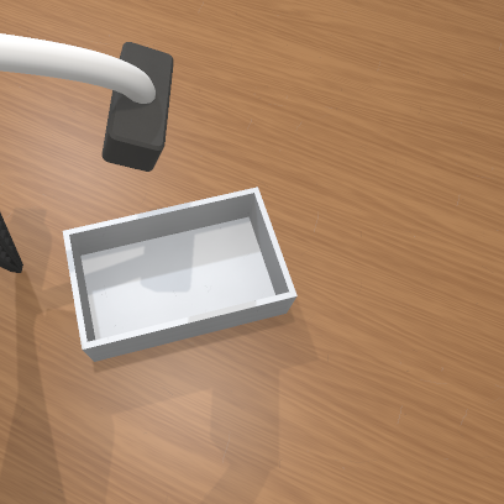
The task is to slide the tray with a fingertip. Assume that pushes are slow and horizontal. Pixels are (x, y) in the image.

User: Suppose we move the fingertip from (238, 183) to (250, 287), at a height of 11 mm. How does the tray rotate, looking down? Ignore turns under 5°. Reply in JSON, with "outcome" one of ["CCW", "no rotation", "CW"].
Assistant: {"outcome": "CW"}
